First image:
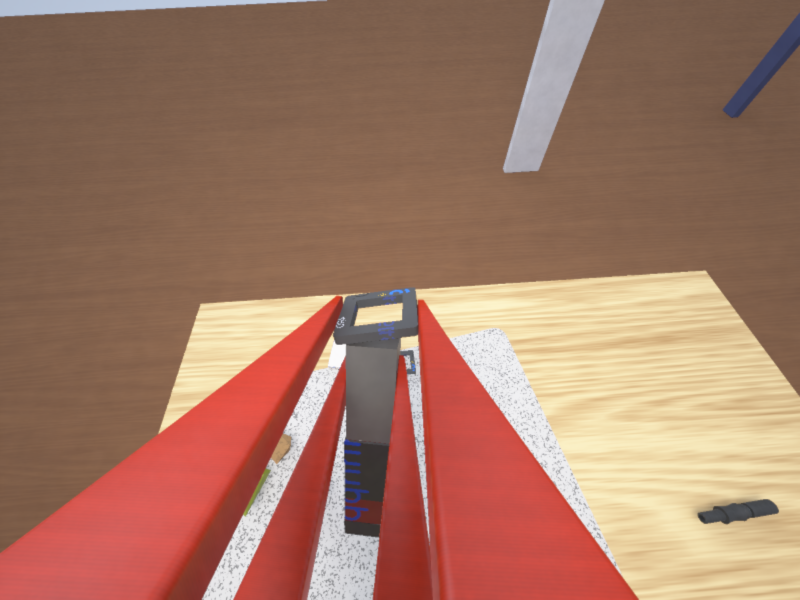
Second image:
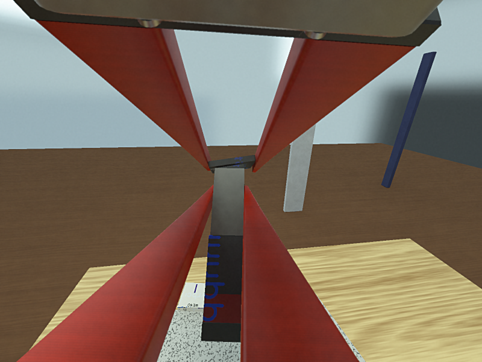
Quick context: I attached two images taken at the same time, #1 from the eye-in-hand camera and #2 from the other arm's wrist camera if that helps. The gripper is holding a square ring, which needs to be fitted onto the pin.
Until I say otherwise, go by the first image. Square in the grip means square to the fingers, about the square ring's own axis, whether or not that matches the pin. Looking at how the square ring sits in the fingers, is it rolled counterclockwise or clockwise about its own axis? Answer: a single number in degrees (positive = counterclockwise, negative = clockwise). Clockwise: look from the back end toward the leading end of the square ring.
1
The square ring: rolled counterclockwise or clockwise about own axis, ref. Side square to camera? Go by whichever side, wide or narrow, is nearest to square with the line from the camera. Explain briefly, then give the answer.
Across its leading end, its midline runs from (342,322) to (417,313)
Square to the camera, that would run from (341,326) to (416,309)
So it's rolled about 10° clockwise
Final answer: clockwise
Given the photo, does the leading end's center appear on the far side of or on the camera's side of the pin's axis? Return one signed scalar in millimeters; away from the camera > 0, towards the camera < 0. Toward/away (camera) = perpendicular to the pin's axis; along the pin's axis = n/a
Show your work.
The first image: leading end at (379,318), pin at (375,337)
The second image: leading end at (232,167), pin at (230,173)
Let g be the gap along the axis, d the offset away from the first image's camera, and s the offset to the right in the first image
s ≈ 1.6 mm
In the first image it looks 8.6 mm out along the axis: 0.92 g + 0.4 d = 8.6
In the second image it looks 4.4 mm out along the axis: 0.94 g - 0.34 d - 0.02 s = 4.4
Solving: g = 6.8 mm, d = 5.8 mm
Final answer: 5.8
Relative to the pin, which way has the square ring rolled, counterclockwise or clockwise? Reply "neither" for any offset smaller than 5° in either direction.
neither
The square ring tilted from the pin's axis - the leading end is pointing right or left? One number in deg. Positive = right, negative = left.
12
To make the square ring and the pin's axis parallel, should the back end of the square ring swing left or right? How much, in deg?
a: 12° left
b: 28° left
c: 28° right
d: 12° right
d
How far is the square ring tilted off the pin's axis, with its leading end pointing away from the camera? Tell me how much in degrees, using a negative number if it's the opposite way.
12
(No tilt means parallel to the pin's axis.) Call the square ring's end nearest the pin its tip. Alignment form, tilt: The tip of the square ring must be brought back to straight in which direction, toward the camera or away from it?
The tip must be brought back 12° toward the camera.
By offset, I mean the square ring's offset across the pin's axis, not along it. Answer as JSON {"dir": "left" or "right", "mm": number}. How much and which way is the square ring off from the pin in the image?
{"dir": "right", "mm": 1.6}
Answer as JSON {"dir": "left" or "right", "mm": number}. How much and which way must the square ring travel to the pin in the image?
{"dir": "left", "mm": 1.6}
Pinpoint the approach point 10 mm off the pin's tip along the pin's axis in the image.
(376,315)
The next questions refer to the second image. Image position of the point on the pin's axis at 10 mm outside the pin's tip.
(231,161)
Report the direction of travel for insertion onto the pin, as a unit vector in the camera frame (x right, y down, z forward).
[-0.02, 0.95, -0.30]
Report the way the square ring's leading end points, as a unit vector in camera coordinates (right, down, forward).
[0.15, 0.99, -0.08]
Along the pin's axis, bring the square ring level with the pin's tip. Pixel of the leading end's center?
(231,175)
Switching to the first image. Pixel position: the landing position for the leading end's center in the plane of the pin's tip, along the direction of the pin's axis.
(379,332)
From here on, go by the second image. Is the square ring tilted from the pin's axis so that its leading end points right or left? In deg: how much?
right, 11°
